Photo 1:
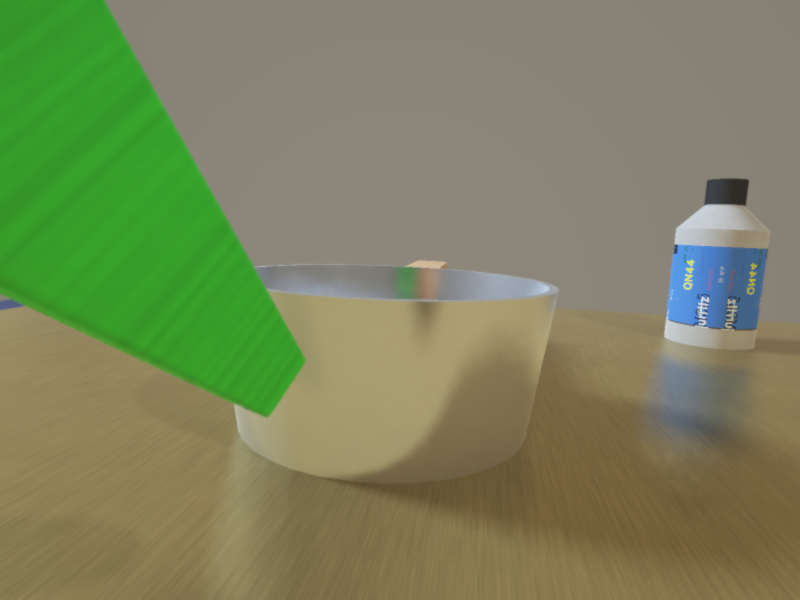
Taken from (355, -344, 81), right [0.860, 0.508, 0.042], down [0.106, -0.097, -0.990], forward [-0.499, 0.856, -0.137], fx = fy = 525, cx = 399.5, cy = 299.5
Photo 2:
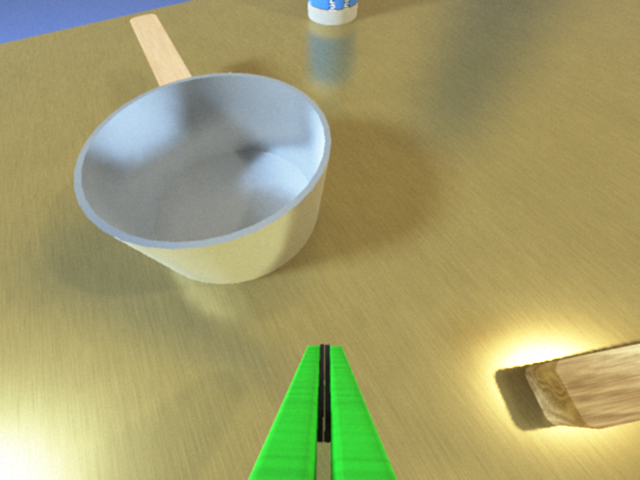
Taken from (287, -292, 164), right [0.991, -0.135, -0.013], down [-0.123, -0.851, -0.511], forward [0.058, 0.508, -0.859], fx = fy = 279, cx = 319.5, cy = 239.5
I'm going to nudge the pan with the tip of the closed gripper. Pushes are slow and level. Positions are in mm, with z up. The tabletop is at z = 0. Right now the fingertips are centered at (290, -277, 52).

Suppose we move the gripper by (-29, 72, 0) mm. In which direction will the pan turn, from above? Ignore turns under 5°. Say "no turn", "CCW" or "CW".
no turn

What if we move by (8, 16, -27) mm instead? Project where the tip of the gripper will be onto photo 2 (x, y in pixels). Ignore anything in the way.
(335, 327)

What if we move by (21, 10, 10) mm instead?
(378, 316)

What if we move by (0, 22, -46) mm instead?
(318, 326)

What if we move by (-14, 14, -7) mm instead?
(285, 330)
